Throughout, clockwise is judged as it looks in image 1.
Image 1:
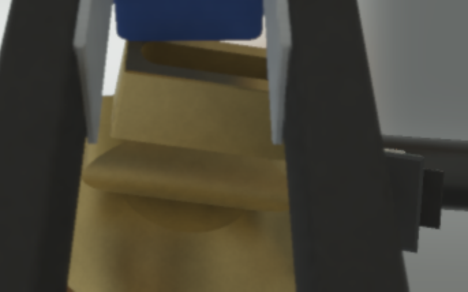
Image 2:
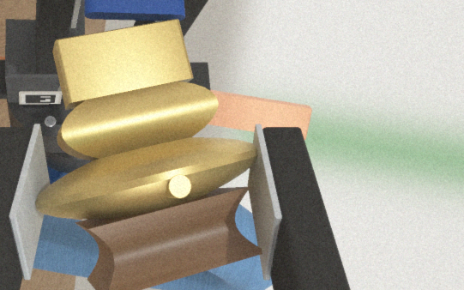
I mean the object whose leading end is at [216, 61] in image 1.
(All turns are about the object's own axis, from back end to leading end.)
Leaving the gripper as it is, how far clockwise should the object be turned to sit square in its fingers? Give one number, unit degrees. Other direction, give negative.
14.0
